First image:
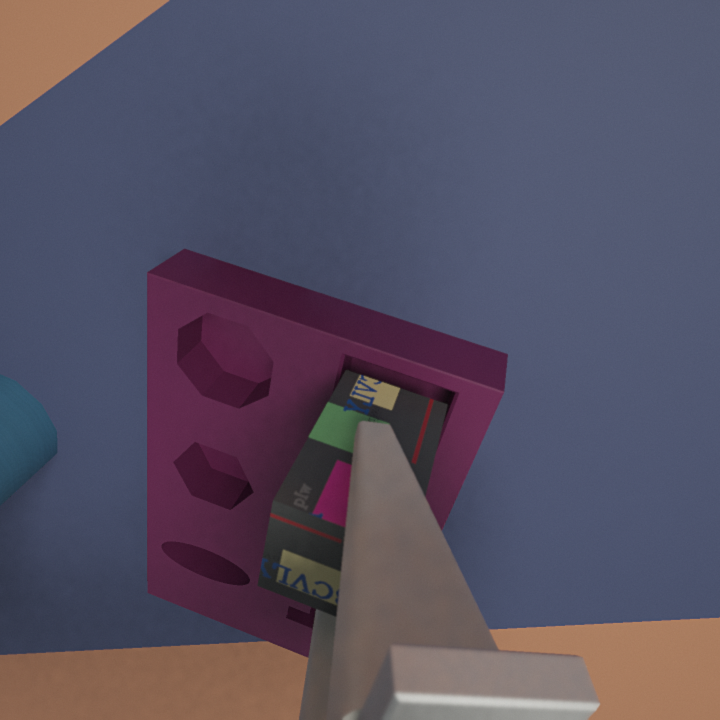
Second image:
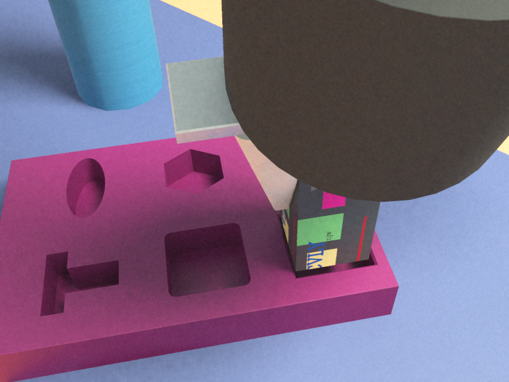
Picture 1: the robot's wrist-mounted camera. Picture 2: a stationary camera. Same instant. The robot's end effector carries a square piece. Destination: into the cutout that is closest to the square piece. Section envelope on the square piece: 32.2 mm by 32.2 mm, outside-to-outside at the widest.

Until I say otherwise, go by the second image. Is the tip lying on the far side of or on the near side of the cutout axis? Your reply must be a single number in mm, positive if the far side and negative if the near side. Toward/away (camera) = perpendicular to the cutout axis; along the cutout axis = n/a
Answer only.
-1
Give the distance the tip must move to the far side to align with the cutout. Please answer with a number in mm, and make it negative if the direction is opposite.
+1
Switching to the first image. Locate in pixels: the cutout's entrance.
[385, 419]
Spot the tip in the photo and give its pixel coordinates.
[383, 426]
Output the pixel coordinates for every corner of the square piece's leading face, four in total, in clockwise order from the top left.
[346, 369], [447, 404], [418, 479], [327, 446]
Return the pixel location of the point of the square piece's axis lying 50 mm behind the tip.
[336, 549]
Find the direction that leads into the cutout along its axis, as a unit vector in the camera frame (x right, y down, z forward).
[0.26, -0.50, 0.83]
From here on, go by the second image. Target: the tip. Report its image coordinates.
[322, 236]
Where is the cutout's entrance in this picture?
[325, 238]
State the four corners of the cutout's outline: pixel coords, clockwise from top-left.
[279, 215], [351, 204], [375, 263], [295, 276]
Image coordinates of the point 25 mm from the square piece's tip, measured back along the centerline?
[326, 198]
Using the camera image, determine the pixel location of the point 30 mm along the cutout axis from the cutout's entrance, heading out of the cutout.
[329, 193]
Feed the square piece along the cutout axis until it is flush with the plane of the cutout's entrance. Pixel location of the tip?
[322, 239]
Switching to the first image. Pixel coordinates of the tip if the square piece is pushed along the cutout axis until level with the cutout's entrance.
[385, 422]
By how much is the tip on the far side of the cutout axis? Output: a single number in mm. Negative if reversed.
+1
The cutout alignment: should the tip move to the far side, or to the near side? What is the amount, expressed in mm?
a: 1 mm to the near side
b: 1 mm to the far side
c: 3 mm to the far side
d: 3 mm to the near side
a
